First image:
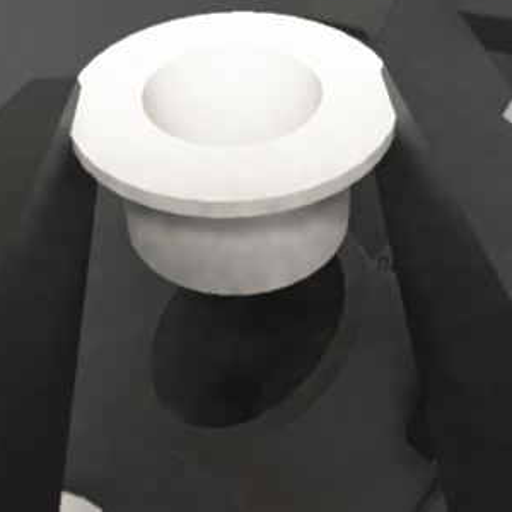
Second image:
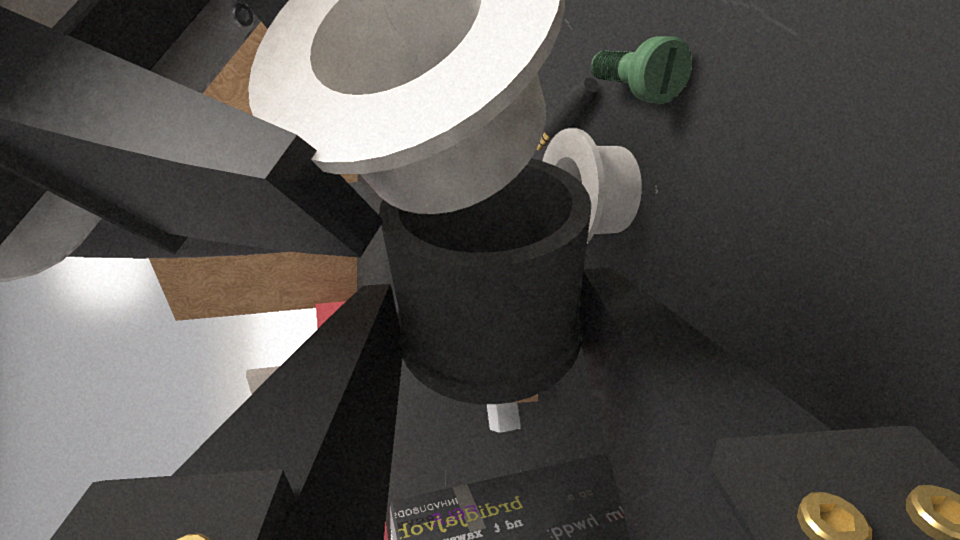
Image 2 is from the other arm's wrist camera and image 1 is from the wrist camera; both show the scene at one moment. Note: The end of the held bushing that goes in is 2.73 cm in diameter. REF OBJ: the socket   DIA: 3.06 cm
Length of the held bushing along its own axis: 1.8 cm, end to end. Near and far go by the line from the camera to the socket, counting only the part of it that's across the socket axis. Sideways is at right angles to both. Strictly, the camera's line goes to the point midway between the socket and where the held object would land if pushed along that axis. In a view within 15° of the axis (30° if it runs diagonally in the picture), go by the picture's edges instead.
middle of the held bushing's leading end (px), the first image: (237, 209)
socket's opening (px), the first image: (243, 316)
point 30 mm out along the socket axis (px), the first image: (112, 174)
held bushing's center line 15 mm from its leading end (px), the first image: (233, 110)
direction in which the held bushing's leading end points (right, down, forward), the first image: [0.04, 0.86, 0.52]
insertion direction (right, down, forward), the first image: [0.52, 0.72, 0.47]
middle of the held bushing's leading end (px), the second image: (450, 130)
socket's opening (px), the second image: (484, 200)
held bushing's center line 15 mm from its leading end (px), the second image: (403, 42)
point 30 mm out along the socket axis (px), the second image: (476, 8)
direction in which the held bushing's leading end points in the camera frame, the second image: [0.30, 0.41, 0.86]
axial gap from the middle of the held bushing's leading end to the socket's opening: 16.4 mm
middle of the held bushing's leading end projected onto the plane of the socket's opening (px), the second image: (458, 226)
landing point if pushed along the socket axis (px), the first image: (301, 285)

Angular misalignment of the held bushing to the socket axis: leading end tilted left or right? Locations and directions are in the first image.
left
